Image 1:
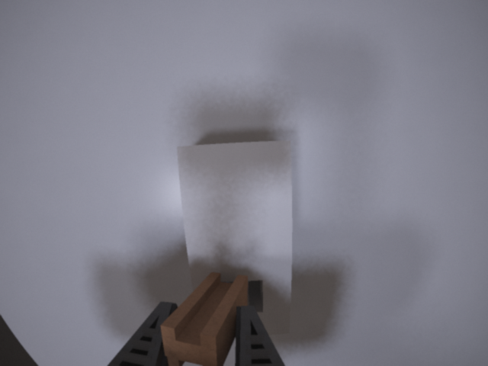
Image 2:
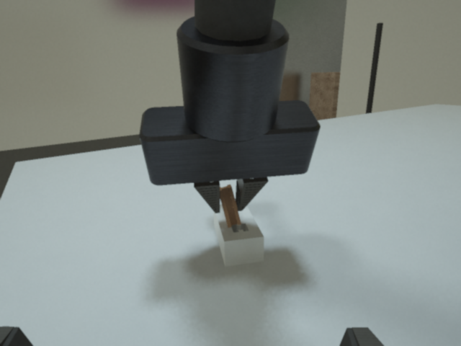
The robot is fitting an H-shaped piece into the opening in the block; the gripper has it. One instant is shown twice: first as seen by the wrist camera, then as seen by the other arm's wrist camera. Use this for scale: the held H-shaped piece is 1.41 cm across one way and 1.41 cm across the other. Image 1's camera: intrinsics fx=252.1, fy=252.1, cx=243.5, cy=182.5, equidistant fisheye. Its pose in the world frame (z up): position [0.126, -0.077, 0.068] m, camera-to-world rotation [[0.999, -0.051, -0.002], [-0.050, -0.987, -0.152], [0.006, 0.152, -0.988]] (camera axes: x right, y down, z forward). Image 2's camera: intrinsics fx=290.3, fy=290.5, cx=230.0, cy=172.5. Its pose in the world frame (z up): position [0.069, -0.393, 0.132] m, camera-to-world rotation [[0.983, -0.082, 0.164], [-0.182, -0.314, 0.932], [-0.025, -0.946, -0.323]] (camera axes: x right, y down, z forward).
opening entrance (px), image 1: (242, 297)
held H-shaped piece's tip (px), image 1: (229, 290)
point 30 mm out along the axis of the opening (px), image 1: (243, 351)
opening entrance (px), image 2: (239, 227)
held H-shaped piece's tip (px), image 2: (233, 223)
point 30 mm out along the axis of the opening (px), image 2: (239, 200)
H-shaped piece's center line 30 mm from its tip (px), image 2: (226, 196)
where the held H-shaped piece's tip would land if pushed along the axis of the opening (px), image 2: (233, 225)
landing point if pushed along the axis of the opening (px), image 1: (229, 287)
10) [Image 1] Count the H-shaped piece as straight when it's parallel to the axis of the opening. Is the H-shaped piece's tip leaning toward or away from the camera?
It's leaning away from the camera.
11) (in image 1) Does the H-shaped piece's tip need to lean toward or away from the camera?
It needs to lean toward the camera.
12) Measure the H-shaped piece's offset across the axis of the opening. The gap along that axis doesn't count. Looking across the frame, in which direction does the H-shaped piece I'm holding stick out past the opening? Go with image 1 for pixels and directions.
To the left.
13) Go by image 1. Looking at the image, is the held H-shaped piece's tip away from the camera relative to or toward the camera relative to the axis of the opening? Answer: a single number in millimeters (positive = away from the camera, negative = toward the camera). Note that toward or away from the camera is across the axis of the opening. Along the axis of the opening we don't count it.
-5
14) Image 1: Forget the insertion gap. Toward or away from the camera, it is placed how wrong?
Too much toward the camera
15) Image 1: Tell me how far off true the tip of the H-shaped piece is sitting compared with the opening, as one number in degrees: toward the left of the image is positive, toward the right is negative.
-11.9°
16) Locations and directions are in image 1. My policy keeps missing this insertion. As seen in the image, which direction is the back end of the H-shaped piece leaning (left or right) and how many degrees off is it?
Left, 11.9 degrees
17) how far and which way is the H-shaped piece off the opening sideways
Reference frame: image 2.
6 mm left
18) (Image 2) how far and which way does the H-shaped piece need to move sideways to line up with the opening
6 mm right
